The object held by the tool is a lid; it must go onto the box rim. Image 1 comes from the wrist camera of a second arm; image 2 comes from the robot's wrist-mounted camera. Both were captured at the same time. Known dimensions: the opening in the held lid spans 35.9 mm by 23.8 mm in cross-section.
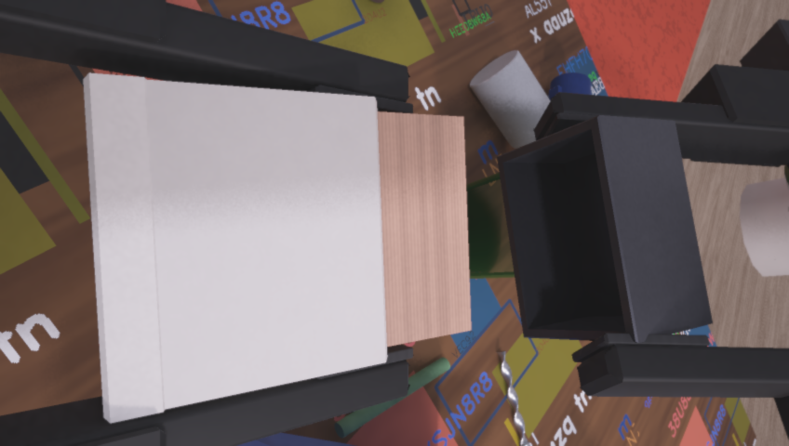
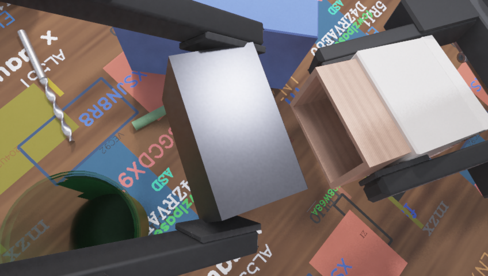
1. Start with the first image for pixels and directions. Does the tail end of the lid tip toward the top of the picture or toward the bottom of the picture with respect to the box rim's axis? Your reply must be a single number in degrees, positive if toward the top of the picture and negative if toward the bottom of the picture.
0

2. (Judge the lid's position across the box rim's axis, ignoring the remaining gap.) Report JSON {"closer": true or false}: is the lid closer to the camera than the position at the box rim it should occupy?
{"closer": true}

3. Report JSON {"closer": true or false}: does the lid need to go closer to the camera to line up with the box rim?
{"closer": false}

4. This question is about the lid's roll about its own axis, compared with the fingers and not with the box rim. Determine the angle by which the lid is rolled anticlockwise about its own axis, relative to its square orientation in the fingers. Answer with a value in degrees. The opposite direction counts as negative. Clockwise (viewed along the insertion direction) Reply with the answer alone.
17

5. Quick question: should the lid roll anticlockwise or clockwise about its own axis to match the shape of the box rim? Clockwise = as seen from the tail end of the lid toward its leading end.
anticlockwise

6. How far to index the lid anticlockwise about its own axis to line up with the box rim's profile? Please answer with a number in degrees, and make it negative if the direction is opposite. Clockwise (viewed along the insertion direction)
10
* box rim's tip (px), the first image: (428, 223)
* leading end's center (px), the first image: (556, 237)
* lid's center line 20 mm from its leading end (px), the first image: (623, 230)
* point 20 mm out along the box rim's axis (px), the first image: (510, 218)
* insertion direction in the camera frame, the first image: [-0.87, 0.05, -0.50]
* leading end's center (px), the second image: (261, 128)
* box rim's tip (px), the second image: (323, 131)
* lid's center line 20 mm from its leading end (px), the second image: (195, 146)
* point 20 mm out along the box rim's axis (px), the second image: (271, 146)
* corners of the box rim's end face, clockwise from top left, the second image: (315, 67), (369, 167), (331, 189), (289, 104)
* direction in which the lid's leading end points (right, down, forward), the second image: [0.90, -0.25, 0.36]
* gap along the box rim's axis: 24 mm
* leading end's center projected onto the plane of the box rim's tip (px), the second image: (329, 109)
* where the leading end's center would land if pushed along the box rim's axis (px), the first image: (455, 246)

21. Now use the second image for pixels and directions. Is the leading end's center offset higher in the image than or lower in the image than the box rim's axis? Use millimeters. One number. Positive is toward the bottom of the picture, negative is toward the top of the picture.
-6

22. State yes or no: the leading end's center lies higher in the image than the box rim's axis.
yes
